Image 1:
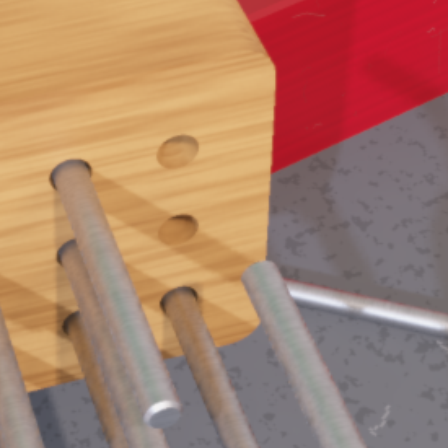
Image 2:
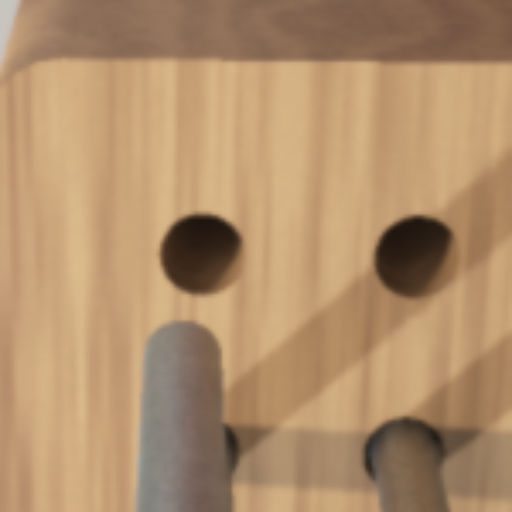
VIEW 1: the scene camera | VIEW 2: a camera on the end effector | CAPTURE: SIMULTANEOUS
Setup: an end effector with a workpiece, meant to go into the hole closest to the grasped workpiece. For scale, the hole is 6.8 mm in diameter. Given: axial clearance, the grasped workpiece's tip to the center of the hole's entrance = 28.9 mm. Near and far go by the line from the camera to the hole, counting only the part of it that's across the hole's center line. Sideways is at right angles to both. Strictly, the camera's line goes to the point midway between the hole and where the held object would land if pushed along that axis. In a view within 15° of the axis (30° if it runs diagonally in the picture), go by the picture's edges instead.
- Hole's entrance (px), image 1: (177,151)
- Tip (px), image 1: (258,271)
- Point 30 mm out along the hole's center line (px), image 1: (241,288)
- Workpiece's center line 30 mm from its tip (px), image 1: (337,435)
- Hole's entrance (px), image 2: (202,254)
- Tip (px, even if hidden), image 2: (182,354)
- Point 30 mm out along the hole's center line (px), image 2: (203,398)
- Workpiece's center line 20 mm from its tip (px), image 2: (181,476)
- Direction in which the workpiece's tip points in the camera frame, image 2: [0.01, -0.50, 0.86]
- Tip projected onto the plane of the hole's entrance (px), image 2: (184,221)
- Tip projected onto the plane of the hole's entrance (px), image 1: (194,140)
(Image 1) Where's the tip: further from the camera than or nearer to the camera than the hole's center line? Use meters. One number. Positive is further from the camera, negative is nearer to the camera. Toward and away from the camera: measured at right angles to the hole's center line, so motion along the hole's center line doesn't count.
-0.0005
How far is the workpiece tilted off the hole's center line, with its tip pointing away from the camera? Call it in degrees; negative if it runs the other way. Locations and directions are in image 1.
0
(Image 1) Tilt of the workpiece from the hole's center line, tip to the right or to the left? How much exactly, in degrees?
0 deg
